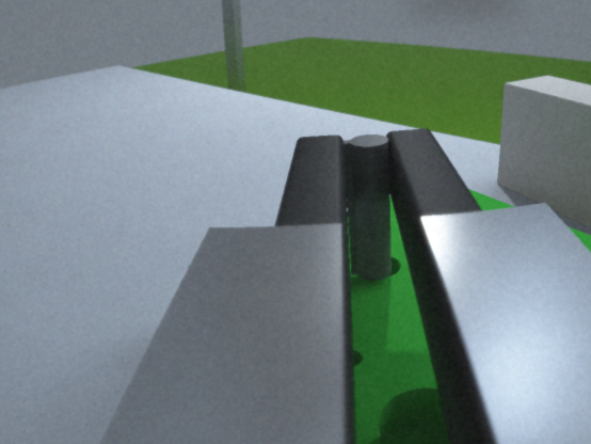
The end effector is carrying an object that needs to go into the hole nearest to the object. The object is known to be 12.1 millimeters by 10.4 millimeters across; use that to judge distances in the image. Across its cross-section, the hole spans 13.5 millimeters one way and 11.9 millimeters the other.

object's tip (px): [374, 270]
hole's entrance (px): [381, 265]
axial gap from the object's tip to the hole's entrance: 2 mm
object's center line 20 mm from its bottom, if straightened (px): [374, 213]
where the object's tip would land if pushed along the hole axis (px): [374, 274]
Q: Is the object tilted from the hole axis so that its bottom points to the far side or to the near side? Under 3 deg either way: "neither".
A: neither
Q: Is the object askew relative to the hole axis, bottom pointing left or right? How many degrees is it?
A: 2 deg right
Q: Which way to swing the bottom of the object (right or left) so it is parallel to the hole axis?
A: left
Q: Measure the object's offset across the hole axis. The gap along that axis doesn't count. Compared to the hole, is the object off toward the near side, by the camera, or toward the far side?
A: Toward the near side, 5 mm.
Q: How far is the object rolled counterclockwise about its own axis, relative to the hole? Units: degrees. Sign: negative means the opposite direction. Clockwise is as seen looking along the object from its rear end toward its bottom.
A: -36
